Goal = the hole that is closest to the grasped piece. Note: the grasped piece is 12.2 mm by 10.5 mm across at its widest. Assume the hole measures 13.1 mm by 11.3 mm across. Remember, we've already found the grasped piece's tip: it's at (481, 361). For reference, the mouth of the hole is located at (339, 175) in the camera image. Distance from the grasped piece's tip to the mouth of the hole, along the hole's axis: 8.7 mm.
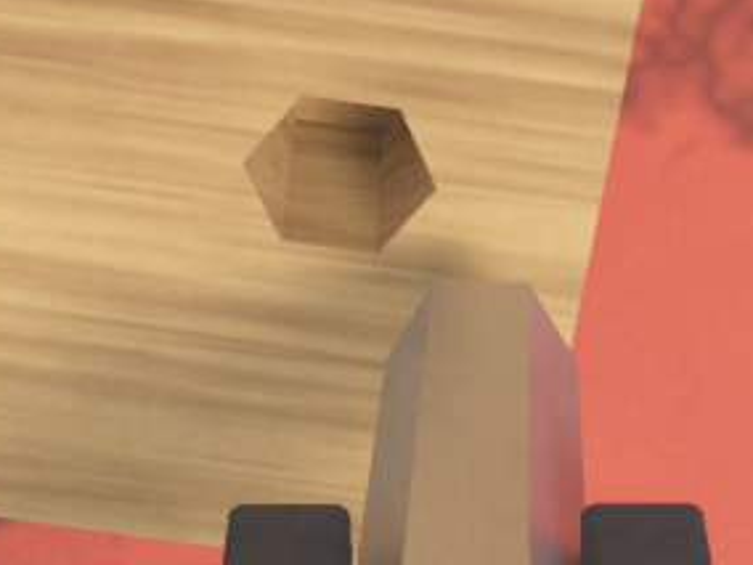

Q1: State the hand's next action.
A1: Swing the grasped piece's back end 3 degrees right and 11 degrees away from the camera, pivoting on its tip. Twist it 10 degrees clockwise, as seen from its back end. Shift the grasped piece 9.5 mm left and 7.5 mm toward the camera. Then push it straight in.

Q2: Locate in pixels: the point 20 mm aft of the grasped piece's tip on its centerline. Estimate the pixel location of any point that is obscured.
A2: (473, 545)

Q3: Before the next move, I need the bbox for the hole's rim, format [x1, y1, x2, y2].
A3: [247, 96, 432, 252]

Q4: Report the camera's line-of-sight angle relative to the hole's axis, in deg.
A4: 34 degrees

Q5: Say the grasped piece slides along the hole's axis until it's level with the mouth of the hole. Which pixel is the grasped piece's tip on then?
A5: (479, 275)

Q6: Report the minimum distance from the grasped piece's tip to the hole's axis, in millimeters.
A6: 12.1 mm
